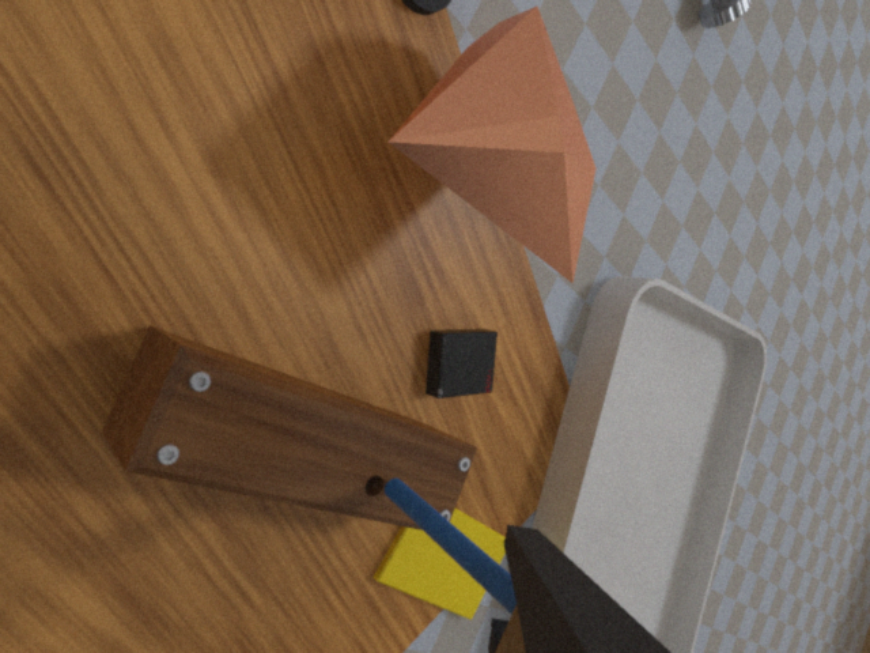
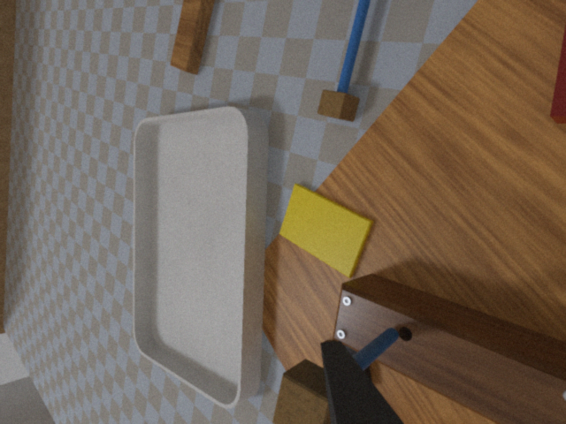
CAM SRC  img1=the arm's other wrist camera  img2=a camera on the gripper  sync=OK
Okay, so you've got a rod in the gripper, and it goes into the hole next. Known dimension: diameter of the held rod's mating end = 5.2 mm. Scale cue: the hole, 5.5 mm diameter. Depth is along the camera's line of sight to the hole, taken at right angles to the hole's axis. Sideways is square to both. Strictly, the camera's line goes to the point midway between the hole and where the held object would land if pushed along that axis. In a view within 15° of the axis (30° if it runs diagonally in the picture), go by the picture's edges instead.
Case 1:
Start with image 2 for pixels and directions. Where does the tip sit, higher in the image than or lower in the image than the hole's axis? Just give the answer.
Higher
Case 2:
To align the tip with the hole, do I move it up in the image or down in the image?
Down
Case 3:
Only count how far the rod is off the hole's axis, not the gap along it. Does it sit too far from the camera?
Yes.
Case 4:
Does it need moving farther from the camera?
No.
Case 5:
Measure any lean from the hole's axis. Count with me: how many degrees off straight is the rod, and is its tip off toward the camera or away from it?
7 degrees, away from the camera.
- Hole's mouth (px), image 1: (374, 486)
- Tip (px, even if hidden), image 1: (392, 487)
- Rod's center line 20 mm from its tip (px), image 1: (431, 521)
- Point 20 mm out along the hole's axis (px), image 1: (421, 517)
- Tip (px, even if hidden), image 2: (392, 334)
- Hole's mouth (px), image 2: (405, 334)
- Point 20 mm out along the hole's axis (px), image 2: (380, 350)
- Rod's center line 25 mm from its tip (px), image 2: (368, 354)
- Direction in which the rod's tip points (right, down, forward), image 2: [0.56, 0.00, 0.83]
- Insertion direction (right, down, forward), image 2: [0.66, -0.04, 0.75]
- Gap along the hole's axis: 2.0 mm
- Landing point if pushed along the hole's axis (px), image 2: (394, 332)
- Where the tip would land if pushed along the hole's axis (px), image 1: (388, 484)
